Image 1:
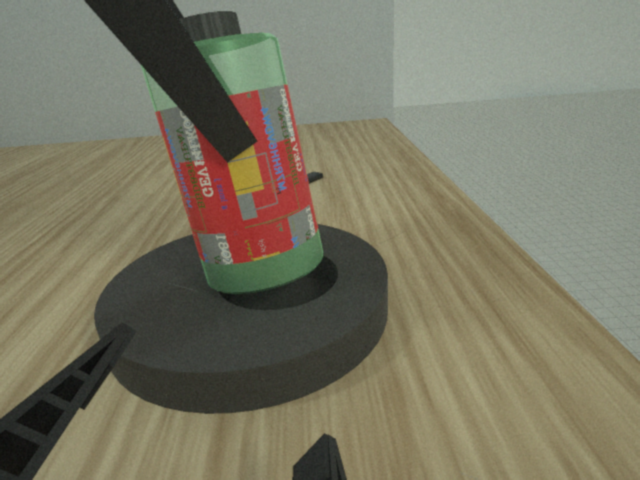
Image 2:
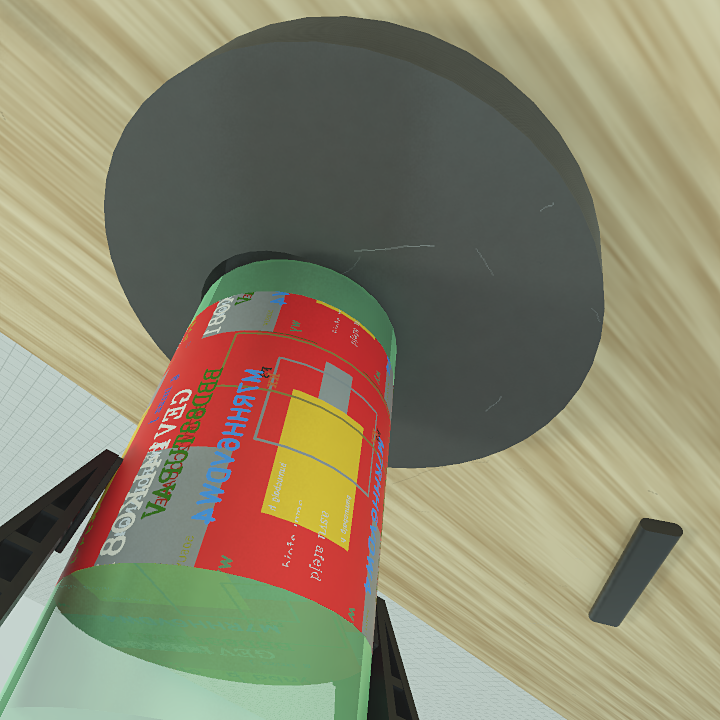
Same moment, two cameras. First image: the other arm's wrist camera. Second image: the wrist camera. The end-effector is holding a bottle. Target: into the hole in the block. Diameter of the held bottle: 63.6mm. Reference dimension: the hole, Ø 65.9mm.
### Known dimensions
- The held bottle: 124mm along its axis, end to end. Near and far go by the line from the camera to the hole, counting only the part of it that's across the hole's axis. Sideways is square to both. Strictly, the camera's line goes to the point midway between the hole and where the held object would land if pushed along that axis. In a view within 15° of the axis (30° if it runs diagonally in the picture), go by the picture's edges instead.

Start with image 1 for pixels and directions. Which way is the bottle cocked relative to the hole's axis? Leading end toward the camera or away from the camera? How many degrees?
7.1° toward
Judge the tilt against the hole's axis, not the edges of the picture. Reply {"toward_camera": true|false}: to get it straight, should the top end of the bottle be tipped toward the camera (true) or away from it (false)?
{"toward_camera": true}
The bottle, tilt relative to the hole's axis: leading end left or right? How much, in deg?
6.5° right
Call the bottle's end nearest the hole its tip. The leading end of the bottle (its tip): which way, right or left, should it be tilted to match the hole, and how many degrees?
Left, 6.5°
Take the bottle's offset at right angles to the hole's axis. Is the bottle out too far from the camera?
Yes
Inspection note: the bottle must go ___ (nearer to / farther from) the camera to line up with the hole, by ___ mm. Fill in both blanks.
Nearer to, 1.3 mm
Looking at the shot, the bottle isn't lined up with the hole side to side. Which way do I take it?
Right
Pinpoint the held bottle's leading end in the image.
(266, 268)
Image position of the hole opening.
(278, 276)
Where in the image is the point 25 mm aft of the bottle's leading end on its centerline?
(255, 224)
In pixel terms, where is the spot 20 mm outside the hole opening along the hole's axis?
(274, 243)
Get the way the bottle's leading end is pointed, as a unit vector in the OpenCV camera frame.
[0.20, 0.93, 0.32]
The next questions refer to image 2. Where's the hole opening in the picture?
(291, 335)
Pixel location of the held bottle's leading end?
(298, 339)
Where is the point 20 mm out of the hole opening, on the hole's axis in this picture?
(268, 377)
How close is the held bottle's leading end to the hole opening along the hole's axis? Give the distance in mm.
5.1 mm
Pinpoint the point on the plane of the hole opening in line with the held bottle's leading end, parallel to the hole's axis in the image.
(303, 329)
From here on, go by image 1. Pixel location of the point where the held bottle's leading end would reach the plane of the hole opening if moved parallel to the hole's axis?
(267, 276)
